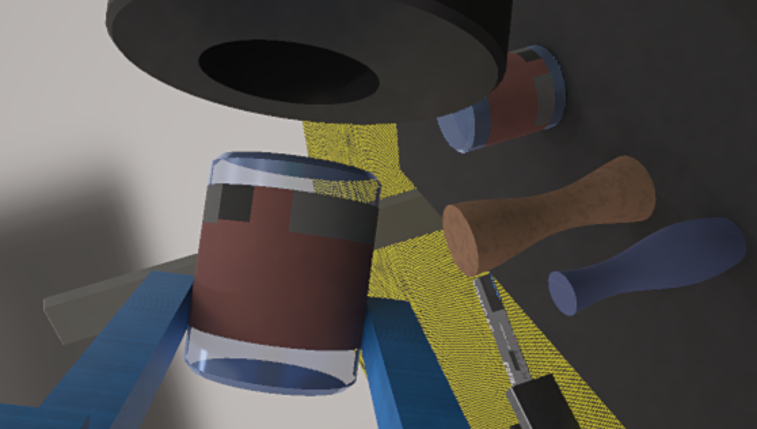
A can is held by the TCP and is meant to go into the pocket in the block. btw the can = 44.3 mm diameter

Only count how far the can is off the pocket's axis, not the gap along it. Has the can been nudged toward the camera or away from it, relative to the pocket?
Away from it
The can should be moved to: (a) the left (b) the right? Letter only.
a
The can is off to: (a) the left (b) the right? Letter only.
b
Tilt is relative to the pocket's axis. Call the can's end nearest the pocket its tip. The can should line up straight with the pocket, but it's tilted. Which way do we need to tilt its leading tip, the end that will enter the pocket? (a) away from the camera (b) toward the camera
a
